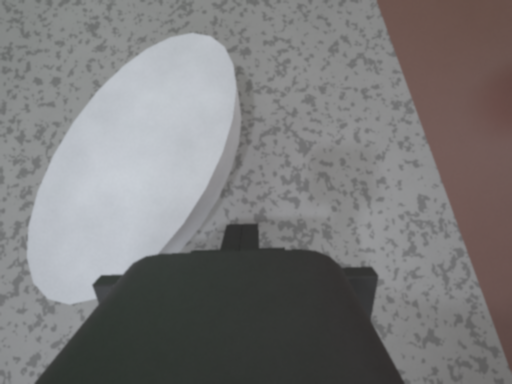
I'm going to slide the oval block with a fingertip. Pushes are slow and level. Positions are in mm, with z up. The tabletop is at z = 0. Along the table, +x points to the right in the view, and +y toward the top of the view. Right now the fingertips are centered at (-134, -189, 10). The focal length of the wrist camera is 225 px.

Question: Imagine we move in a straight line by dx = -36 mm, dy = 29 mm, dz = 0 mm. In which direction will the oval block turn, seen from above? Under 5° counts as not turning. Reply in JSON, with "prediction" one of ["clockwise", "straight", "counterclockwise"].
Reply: {"prediction": "straight"}

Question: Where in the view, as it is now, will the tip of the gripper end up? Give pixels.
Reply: (183, 186)

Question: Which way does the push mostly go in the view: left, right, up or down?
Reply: left

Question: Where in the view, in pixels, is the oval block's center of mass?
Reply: (152, 163)

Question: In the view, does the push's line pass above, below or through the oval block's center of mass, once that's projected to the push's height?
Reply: Through it
